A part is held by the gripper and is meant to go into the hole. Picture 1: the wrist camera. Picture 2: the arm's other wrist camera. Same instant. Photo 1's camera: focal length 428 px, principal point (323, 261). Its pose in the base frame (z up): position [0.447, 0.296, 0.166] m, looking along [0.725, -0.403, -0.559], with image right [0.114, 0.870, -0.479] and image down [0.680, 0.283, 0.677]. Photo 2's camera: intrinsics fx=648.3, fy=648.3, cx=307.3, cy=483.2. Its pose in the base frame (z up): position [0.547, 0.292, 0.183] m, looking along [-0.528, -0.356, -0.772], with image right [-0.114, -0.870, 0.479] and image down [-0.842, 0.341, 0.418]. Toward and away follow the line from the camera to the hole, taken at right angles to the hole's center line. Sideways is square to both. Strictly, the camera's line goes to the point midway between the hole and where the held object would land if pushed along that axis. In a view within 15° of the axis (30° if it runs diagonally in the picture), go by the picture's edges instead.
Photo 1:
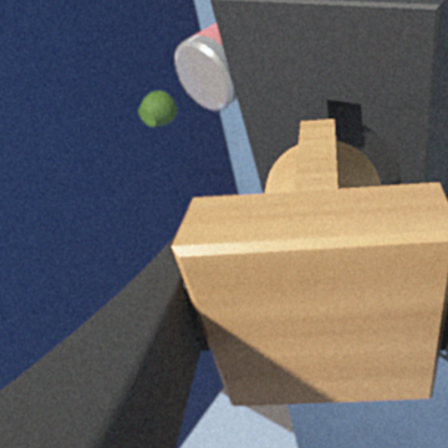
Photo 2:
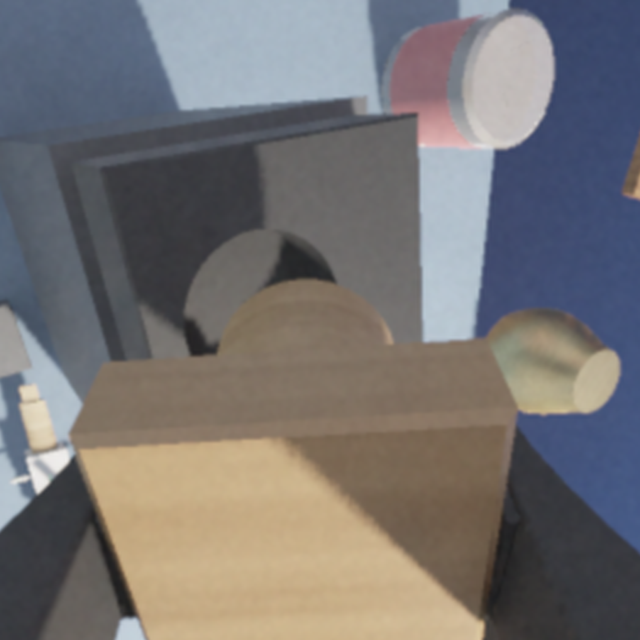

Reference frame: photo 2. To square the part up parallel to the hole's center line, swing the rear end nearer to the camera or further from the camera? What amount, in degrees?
19° further

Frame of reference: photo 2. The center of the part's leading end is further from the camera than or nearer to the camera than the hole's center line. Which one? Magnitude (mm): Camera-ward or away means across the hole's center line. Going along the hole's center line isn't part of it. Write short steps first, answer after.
Photo 2: leading end at (306, 361), hole at (266, 320)
Photo 1: leading end at (323, 191), hole at (349, 169)
Let g be the gap along the axis, d the offset away from photo 2's camera, and s the offset downward in photo 2
s ≈ 2.6 mm
In photo 2 it looks 8.3 mm out along the axis: 0.48 g + 0.88 d - 0.02 s = 8.3
In photo 1 it looks 7.8 mm out along the axis: 0.7 g - 0.06 d - 0.71 s = 7.8
Solving: g = 13.9 mm, d = 1.9 mm
=> 1.9 mm further
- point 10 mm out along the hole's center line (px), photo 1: (331, 191)
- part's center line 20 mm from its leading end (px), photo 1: (323, 241)
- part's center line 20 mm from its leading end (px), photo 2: (306, 435)
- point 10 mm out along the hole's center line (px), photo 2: (293, 334)
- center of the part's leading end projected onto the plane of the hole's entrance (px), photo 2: (267, 339)
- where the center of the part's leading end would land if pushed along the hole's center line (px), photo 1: (349, 159)
